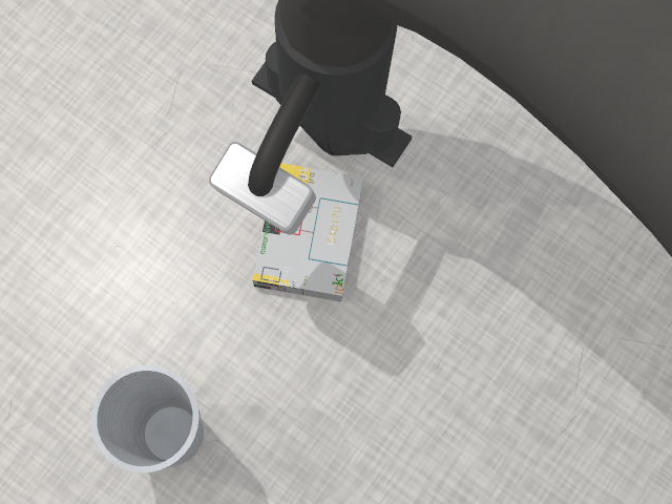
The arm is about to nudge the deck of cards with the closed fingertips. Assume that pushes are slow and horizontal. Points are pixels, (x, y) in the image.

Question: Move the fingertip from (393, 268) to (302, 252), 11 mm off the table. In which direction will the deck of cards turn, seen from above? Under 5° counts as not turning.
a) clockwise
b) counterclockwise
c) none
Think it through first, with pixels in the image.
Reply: In the image, it goes mostly left.
The center of mass is at (308, 231).
The push's line passes below the center of mass.
Pushing left, below the center of mass, turns it clockwise.
Answer: a
